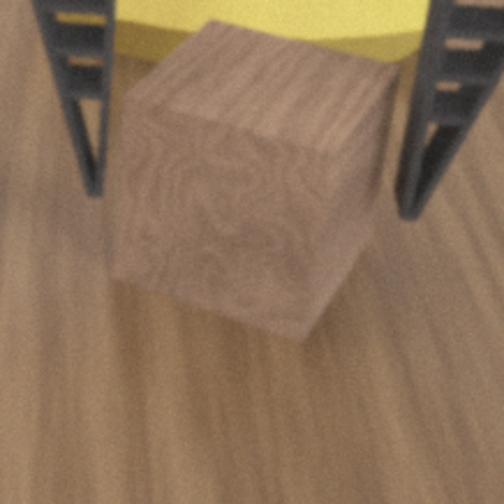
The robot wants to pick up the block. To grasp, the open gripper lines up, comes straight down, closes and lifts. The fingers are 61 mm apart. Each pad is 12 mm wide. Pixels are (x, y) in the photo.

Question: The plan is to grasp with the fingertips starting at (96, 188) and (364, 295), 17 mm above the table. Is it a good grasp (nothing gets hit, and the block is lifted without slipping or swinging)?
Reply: Yes.
